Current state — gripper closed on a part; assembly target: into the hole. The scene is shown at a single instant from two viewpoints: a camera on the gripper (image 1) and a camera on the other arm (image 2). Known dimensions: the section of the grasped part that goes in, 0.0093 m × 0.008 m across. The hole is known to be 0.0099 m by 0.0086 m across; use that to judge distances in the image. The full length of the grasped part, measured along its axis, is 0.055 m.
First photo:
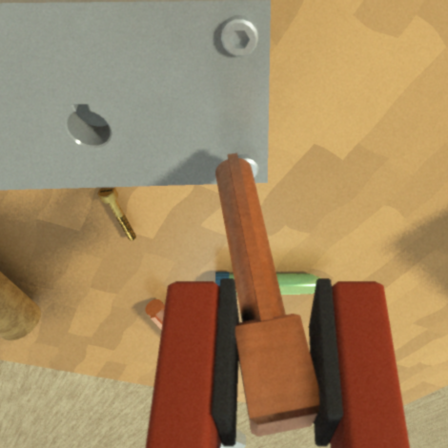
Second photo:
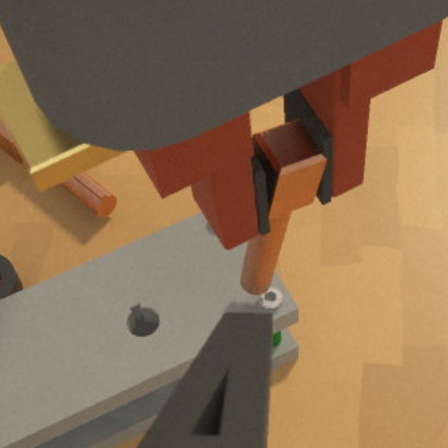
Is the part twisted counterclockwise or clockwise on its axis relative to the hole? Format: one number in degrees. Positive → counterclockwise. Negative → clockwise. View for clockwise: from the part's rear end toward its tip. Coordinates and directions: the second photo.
1
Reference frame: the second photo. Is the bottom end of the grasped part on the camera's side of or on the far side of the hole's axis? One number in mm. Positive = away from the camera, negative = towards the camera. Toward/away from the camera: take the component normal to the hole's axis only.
2
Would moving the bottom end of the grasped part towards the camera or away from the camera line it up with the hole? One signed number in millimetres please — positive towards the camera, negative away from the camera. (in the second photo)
2
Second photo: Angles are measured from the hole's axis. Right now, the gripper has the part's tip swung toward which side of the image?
Left
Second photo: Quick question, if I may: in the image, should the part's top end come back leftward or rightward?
It should come back 9° leftward.
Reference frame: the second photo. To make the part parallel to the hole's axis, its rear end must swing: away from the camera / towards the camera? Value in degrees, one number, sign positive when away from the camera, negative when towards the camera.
4
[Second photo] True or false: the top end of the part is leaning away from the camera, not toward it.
False
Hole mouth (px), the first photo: [88, 129]
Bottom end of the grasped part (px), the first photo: [233, 171]
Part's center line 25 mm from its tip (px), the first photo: [253, 268]
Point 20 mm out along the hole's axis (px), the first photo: [69, 196]
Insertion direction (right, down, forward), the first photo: [-0.05, -0.81, 0.58]
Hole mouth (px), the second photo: [142, 321]
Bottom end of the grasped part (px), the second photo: [255, 281]
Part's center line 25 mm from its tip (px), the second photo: [269, 227]
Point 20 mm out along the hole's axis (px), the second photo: [129, 280]
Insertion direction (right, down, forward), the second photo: [0.03, 0.45, 0.89]
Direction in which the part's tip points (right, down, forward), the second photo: [-0.15, 0.41, 0.90]
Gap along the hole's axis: 6 mm
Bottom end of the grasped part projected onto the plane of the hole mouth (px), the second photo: [256, 294]
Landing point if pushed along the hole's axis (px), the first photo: [233, 152]
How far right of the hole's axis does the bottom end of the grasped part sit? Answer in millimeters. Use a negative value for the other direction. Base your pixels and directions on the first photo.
31
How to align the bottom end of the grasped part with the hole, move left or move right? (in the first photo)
Left
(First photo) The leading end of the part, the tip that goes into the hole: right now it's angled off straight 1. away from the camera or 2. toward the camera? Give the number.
2
